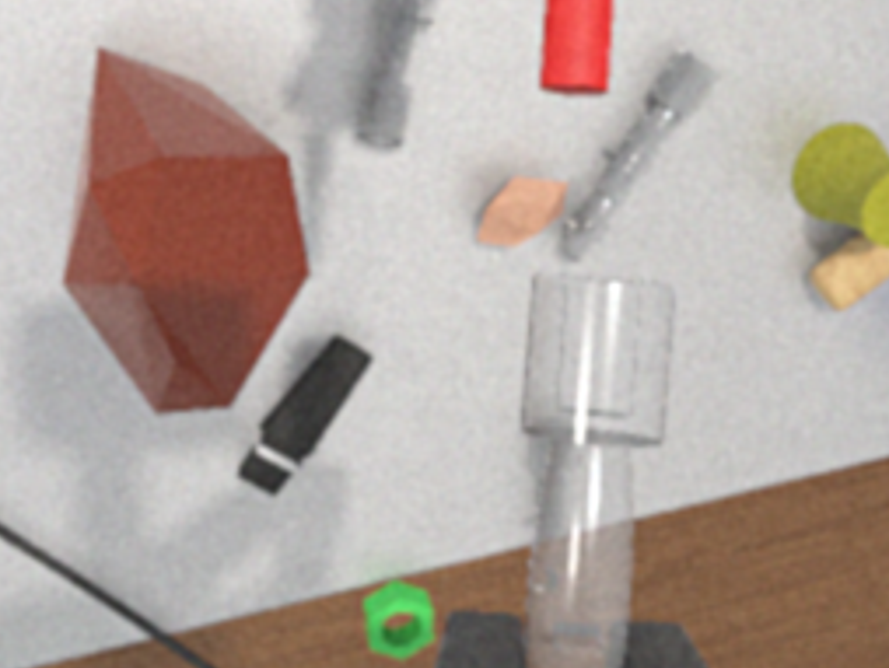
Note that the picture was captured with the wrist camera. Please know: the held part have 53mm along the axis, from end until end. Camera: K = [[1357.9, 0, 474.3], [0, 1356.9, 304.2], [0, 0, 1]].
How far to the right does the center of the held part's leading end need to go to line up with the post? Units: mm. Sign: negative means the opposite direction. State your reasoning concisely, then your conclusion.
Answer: Leading end at x=604, y=278, post at x=573, y=90
Gap along the axis ≈ 14.1 mm
Pushed straight on, it lands at x=615, y=96
Its miss has a component of 42.6 px to the right
Scale that way ≈ 13.1 px/mm
Offset = 42.6 / 13.1 = 3.3 mm
Answer: -3.3
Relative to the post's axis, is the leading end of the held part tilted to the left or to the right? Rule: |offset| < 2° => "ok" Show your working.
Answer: Leading end at x=604, y=278
20 mm back along its center line: x=583, y=536
If it were straight, that would be at x=587, y=539
The difference has a component of 4.1 px to the left
At about 13.08 px/mm, that's 4.1 / 13.08 = 0.3 mm
Its rear end leans asin(0.3 / 20) = 1° that way, so its leading end points to the right
Answer: ok
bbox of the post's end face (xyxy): [538, 83, 608, 96]
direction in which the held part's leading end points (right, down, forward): [0.08, -1.00, -0.02]
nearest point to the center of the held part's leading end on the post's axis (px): x=561, y=274
